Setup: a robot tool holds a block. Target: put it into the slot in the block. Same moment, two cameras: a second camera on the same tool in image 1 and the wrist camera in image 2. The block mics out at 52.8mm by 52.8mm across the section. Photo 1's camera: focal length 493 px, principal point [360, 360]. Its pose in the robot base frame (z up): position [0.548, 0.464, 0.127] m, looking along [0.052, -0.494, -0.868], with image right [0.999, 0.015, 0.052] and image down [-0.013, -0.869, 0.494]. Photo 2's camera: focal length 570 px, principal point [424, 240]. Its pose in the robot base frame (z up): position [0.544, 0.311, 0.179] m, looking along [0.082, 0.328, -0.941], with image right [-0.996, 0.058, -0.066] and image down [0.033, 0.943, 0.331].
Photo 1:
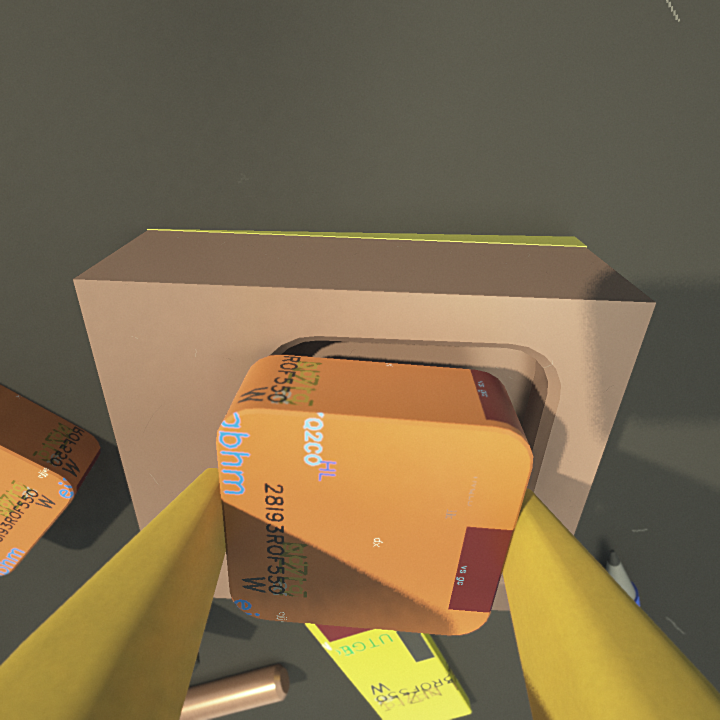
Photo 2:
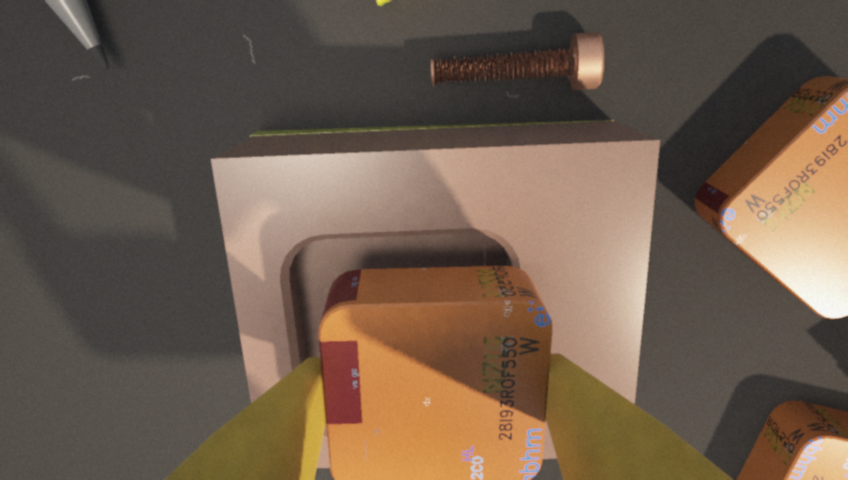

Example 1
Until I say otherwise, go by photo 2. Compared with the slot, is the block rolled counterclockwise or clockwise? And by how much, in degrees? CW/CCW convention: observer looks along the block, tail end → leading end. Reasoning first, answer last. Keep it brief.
Across its leading end, its midline runs from [335, 359] to [527, 354]
Matched to the slot, that would run from [336, 361] to [528, 351]
So it's rolled about 2° clockwise
So: clockwise, 2 deg
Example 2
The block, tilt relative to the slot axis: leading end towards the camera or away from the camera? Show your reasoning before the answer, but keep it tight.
Leading end at [432, 356]
20 mm back along its center line: [436, 403]
If it were straight, that would be at [434, 401]
The difference has a component of 2.3 px away from the camera
At about 3.61 px/mm, that's 2.3 / 3.61 = 0.6 mm
Its tail end leans asin(0.6 / 20) = 2° that way, so its leading end points towards the camera
So: towards
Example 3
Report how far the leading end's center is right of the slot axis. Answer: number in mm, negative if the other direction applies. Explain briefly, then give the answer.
Leading end at [432, 356], slot at [404, 340]
Gap along the axis ≈ 4.7 mm
Pushed straight in, it lands at [432, 347]
Its miss has a component of 27.9 px right
Scale that way ≈ 3.63 px/mm
Offset = 27.9 / 3.63 = 7.7 mm
So: 7.7
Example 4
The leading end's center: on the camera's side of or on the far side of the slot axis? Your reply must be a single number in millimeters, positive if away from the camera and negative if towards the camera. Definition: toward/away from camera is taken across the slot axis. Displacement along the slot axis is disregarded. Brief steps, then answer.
Photo 2: leading end at [432, 356], slot at [404, 340]
Photo 1: leading end at [369, 467], slot at [401, 462]
Let g be the gap along the axis, d the offset away from photo 2's camera, and s the offset to the right in photo 2
s ≈ 7.7 mm
In photo 2 it looks 3.9 mm out along the axis: 0.49 g + 0.87 d - 0.04 s = 3.9
In photo 1 it looks 0.5 mm out along the axis: 0.66 g - 0.74 d - 0.13 s = 0.5
Solving: g = 4.7 mm, d = 2.2 mm
So: 2.2
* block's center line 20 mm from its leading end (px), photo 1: [365, 538]
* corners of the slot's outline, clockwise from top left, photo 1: [264, 342], [562, 354], [508, 555], [278, 546]
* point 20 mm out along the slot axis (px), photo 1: [406, 532]
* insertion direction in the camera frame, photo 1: [0.03, -0.49, 0.87]
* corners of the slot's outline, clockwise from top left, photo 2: [282, 243], [513, 233], [511, 427], [307, 435]
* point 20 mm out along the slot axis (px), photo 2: [402, 382]
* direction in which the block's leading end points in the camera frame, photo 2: [-0.03, -0.36, 0.93]
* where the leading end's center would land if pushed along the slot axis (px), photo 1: [369, 453]
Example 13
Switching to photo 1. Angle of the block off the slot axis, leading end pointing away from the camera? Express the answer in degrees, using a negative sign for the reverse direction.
2
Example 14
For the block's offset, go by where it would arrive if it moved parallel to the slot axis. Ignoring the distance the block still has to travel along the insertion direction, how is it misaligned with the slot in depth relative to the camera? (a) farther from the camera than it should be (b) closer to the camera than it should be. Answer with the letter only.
b
